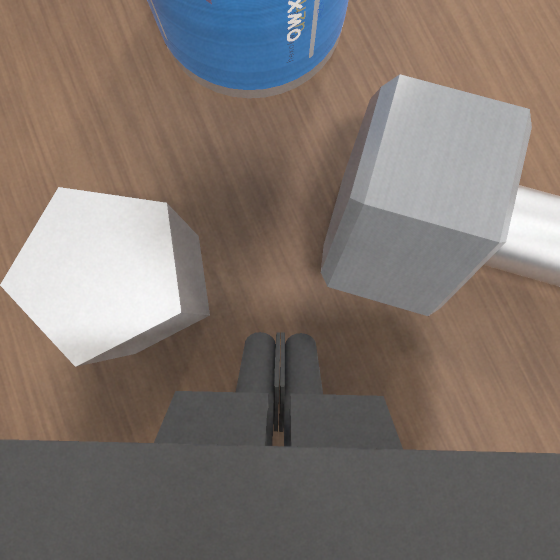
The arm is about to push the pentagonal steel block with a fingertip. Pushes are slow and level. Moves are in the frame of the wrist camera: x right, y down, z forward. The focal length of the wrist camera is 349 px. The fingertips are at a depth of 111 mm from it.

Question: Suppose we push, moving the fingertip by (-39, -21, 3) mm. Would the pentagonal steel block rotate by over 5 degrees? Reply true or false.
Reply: false
